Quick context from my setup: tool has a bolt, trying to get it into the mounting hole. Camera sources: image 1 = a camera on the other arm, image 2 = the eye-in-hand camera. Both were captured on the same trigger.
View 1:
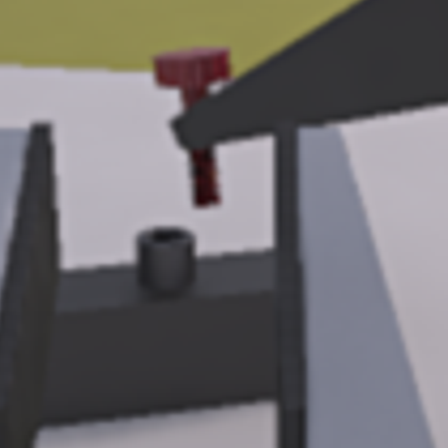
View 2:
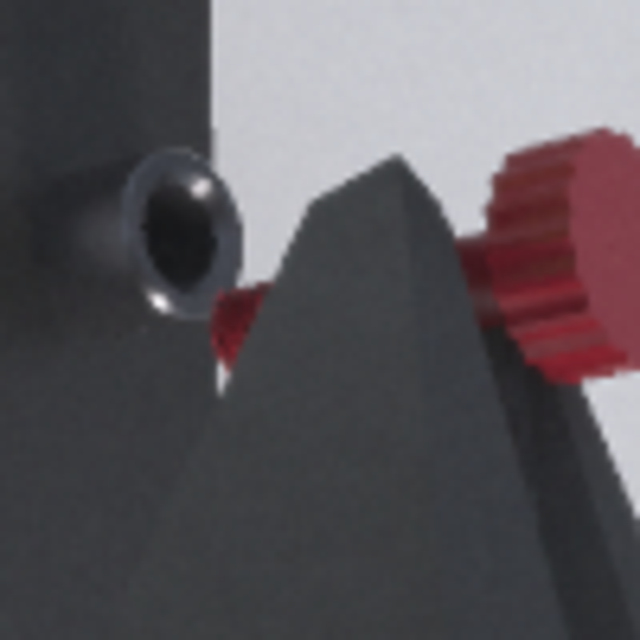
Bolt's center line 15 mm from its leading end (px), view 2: (432, 291)
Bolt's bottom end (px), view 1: (207, 205)
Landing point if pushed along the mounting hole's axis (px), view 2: (172, 347)
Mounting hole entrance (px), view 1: (164, 235)
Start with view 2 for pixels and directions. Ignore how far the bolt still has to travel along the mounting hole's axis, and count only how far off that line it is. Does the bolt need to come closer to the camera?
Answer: No.
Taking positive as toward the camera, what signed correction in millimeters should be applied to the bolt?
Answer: -3.8 mm
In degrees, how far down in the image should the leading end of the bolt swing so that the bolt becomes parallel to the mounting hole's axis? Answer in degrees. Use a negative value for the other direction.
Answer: -1
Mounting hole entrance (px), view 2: (188, 232)
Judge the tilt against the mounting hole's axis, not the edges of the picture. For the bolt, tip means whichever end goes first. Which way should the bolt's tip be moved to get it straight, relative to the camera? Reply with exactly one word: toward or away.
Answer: away
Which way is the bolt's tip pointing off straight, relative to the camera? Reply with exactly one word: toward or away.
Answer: toward
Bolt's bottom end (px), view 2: (235, 335)
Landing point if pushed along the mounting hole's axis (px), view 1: (207, 233)
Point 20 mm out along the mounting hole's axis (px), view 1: (161, 132)
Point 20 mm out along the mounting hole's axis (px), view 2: (419, 177)
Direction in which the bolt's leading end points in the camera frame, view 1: [0.10, 0.98, 0.16]
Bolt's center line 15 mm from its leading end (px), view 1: (198, 126)
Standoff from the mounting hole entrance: 5.6 mm
